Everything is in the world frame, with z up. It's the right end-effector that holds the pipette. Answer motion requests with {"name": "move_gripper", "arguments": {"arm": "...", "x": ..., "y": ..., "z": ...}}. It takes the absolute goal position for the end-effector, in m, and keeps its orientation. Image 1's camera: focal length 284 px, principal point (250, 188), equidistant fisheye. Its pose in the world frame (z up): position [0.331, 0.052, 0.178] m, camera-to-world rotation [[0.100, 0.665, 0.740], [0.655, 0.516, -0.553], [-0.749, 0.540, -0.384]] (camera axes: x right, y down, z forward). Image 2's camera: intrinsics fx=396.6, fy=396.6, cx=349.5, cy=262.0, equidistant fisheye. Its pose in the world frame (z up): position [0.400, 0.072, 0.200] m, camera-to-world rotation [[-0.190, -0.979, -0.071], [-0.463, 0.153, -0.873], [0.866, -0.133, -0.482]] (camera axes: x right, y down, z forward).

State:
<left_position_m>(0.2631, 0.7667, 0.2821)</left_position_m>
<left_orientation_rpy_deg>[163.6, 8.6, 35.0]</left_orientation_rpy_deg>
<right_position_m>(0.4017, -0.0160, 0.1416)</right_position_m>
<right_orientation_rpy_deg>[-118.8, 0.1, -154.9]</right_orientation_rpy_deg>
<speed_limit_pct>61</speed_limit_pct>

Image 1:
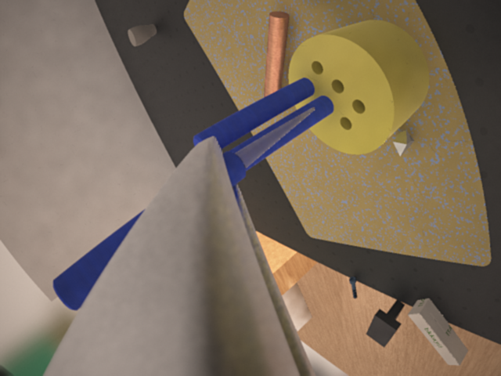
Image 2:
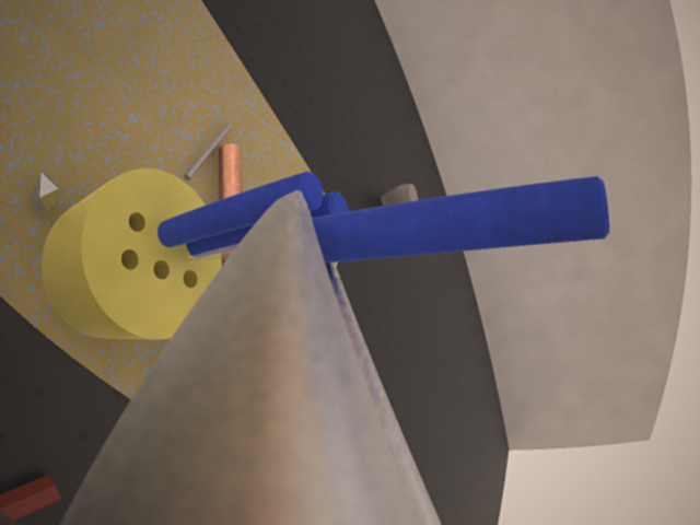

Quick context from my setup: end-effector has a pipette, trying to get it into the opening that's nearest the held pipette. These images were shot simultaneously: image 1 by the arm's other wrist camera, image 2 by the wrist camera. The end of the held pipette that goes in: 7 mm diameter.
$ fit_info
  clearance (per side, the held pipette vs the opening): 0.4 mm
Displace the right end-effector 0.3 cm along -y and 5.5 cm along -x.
{"name": "move_gripper", "arguments": {"arm": "right", "x": 0.3467, "y": -0.0190, "z": 0.1416}}
